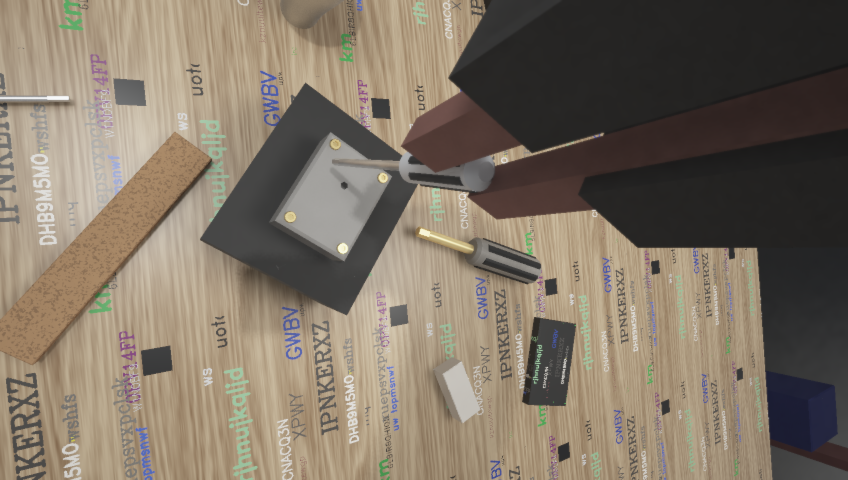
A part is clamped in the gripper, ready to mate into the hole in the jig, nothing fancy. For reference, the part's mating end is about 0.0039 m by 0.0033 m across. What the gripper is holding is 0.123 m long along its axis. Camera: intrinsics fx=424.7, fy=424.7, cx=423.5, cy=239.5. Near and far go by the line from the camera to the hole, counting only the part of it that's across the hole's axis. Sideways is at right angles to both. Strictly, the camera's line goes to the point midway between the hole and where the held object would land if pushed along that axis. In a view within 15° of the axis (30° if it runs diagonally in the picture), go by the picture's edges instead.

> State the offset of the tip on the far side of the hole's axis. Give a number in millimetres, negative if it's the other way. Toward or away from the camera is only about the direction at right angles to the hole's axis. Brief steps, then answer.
Tip at [334, 161], hole at [344, 185]
Gap along the axis ≈ 18.9 mm
Pushed straight in, it lands at [325, 167]
Its miss has a component of 7.7 px towards the camera
Scale that way ≈ 1.65 px/mm
Offset = 7.7 / 1.65 = 4.7 mm
Final answer: -4.7
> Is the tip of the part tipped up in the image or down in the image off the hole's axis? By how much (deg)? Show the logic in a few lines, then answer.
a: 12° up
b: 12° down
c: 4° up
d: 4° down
Tip at [334, 161]
50 mm back along its center line: [376, 164]
If it were straight, that would be at [368, 140]
The difference has a component of 25.0 px down in the image
At about 2.39 px/mm, that's 25.0 / 2.39 = 10.5 mm
Its back end leans asin(10.5 / 50) = 12° that way, so its tip points up in the image
Final answer: a
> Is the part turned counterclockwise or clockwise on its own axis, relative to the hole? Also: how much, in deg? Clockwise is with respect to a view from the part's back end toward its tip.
Hard to tell from this view: probably between 29° clockwise and 8° counterclockwise. A closer look or another angle would help.
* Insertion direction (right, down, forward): [-0.47, 0.02, 0.88]
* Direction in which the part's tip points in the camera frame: [-0.53, -0.18, 0.83]
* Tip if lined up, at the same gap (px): [354, 181]
